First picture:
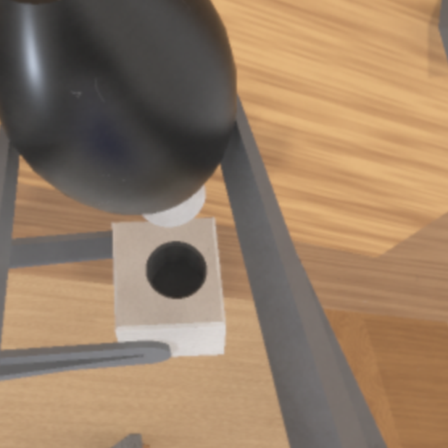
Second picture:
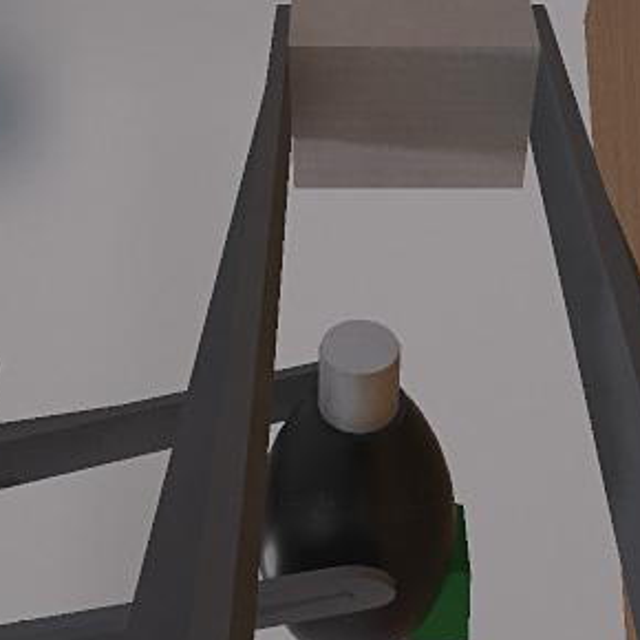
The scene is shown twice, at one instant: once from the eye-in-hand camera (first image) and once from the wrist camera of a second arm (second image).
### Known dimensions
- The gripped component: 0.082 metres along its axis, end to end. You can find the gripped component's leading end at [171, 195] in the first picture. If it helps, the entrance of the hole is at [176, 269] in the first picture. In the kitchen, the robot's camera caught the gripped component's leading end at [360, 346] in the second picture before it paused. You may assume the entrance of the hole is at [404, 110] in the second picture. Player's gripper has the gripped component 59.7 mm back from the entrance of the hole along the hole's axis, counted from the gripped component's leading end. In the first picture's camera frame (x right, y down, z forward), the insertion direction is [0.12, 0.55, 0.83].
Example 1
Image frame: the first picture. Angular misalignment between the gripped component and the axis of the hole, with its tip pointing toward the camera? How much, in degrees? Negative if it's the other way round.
-1
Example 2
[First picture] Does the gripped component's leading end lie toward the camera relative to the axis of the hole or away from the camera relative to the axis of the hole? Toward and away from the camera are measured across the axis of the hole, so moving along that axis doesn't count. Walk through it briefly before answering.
The first picture: tip at [171, 195], hole at [176, 269]
The second picture: tip at [360, 346], hole at [404, 110]
Let g be the gap along the axis, d the offset away from the first picture's camera, and s the offset to the right in the first picture
s ≈ 0.0 mm
In the first picture it looks 16.2 mm out along the axis: 0.38 g + 0.93 d = 16.2
In the second picture it looks 45.3 mm out along the axis: 0.75 g - 0.05 d - 0.66 s = 45.3
Solving: g = 59.9 mm, d = -7.1 mm
Answer: Toward
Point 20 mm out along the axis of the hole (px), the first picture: [174, 240]
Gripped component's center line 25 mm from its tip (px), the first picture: [145, 142]
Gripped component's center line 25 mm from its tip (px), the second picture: [357, 441]
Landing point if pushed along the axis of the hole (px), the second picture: [361, 110]
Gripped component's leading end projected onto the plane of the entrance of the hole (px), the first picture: [177, 292]
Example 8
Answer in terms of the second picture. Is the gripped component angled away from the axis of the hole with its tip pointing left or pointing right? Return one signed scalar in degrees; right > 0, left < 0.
1
